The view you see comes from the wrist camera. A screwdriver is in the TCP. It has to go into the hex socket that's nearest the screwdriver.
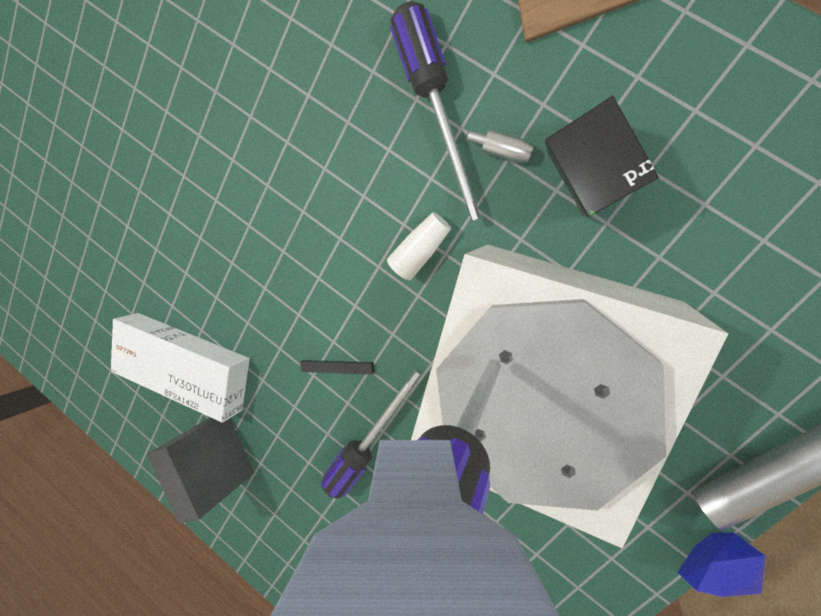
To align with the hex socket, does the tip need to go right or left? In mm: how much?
right, 3.0 mm
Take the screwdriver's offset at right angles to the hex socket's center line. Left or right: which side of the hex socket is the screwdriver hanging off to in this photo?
left
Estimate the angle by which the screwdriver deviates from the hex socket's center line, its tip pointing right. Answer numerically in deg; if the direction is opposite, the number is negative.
0
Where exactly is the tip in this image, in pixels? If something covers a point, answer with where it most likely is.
[494, 364]
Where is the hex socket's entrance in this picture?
[505, 357]
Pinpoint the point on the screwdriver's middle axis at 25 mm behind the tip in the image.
[484, 387]
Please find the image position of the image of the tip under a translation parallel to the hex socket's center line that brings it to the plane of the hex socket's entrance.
[498, 356]
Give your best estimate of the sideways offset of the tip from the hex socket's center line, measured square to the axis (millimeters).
3.1 mm
